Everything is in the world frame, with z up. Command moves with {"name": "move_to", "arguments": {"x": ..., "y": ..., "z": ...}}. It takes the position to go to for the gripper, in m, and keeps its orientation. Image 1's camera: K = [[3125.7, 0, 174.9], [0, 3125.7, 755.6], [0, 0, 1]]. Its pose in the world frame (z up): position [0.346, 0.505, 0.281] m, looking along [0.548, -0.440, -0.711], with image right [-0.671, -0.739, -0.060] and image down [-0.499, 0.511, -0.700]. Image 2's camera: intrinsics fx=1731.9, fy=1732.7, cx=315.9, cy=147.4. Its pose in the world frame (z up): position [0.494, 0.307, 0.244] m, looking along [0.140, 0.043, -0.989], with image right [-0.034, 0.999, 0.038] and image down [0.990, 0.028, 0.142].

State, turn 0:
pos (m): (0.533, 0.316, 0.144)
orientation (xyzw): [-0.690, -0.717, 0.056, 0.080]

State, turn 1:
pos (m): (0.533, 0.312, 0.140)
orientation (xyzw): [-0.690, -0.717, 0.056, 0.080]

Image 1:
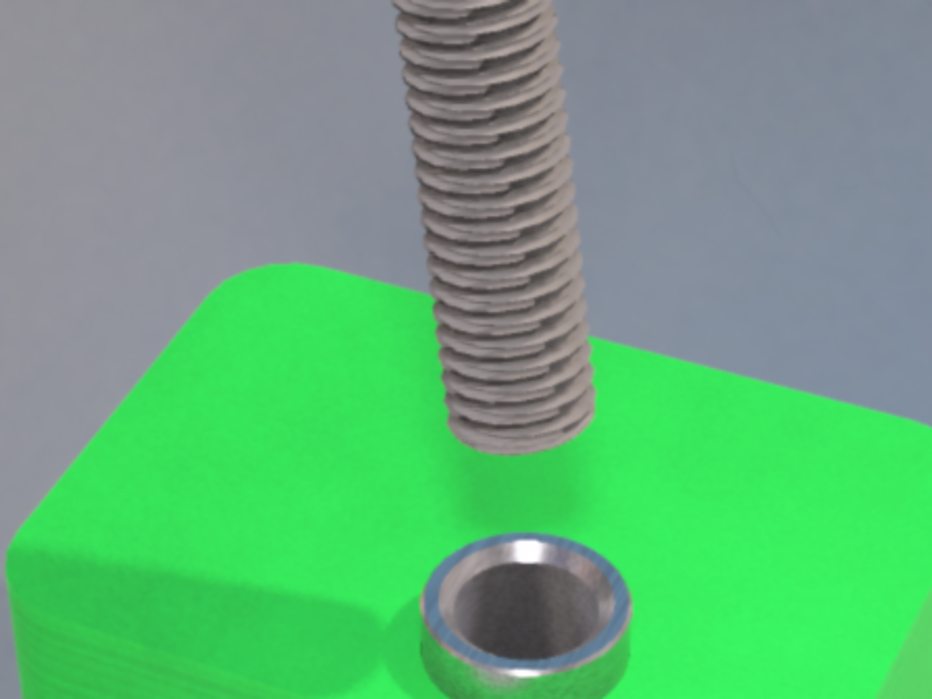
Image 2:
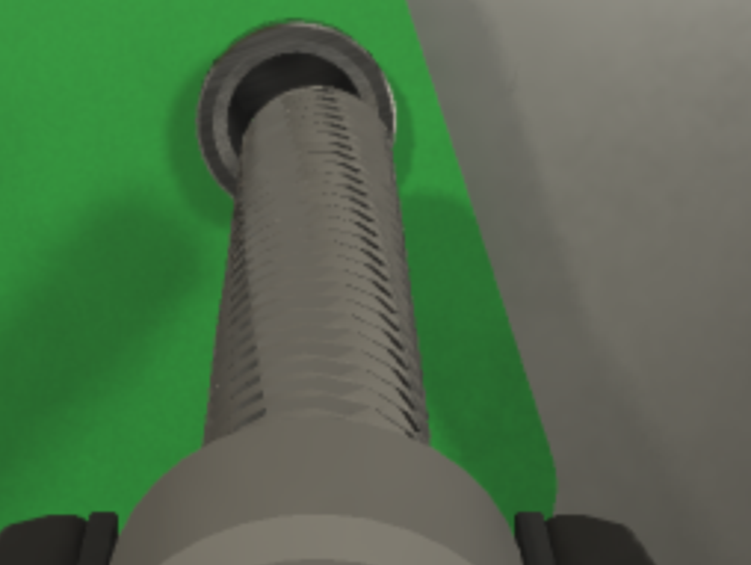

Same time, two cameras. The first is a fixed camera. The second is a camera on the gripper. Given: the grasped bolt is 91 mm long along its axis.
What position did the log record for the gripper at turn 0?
(0.533, 0.316, 0.144)

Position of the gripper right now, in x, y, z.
(0.533, 0.312, 0.140)

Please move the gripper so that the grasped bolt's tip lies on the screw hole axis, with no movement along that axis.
{"name": "move_to", "arguments": {"x": 0.533, "y": 0.311, "z": 0.140}}

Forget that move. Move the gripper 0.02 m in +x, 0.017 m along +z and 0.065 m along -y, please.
{"name": "move_to", "arguments": {"x": 0.553, "y": 0.247, "z": 0.157}}
